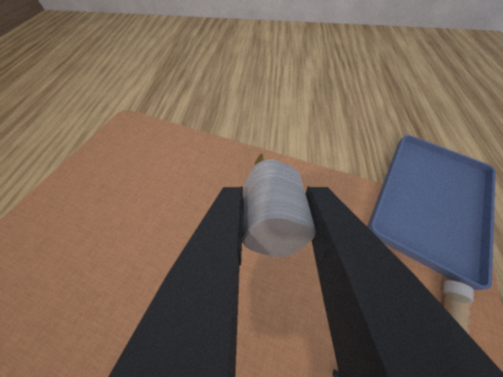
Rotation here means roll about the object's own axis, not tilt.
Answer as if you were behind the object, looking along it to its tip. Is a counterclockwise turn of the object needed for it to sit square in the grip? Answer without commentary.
yes
